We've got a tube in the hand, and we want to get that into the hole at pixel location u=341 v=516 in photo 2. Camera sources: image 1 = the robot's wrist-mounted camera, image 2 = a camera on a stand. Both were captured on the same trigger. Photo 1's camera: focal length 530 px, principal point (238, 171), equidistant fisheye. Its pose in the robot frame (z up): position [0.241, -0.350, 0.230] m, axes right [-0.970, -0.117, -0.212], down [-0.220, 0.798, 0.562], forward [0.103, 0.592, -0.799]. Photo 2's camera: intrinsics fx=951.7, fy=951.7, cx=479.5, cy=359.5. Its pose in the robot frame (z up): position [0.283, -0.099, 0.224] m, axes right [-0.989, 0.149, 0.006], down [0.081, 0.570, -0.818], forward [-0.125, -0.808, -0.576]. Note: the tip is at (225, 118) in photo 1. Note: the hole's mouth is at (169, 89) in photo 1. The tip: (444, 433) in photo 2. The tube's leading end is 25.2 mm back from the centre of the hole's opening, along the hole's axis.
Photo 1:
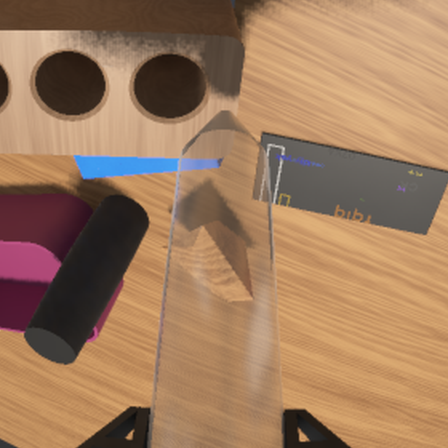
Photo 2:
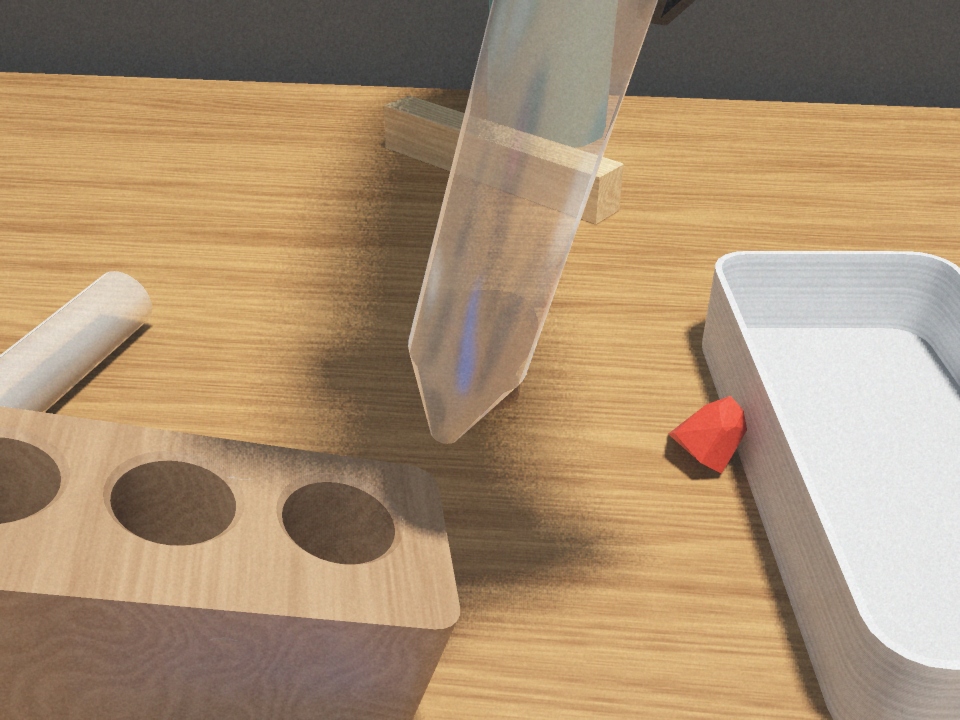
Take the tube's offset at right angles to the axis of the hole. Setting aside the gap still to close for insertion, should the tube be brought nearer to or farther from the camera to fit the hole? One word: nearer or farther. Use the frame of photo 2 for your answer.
nearer
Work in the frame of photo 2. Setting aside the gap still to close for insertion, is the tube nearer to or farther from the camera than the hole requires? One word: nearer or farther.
farther
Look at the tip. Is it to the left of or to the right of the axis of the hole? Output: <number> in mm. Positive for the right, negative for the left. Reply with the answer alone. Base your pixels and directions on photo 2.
15.8
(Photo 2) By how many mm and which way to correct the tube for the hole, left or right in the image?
15.8 mm left
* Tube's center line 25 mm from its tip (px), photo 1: (223, 170)
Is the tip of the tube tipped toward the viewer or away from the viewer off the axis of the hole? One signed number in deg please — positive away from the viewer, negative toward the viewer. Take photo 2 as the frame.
6
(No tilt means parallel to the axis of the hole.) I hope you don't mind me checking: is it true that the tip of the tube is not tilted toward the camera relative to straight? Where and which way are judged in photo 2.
Yes
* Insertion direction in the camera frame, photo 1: [-0.10, -0.60, 0.79]
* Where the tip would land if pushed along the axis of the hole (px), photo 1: (219, 82)
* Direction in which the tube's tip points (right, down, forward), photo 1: [0.00, -0.66, 0.75]
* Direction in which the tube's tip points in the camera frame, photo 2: [-0.24, 0.77, 0.60]
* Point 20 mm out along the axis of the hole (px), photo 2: (362, 450)
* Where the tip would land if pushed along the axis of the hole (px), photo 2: (413, 514)
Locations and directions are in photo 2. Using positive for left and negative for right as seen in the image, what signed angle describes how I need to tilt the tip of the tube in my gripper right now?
4°
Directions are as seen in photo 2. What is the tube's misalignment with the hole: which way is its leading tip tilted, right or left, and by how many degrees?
Right, 4 degrees
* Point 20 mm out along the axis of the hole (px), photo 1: (169, 117)
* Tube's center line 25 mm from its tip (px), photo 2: (470, 347)
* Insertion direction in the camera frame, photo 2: [-0.31, 0.80, 0.51]
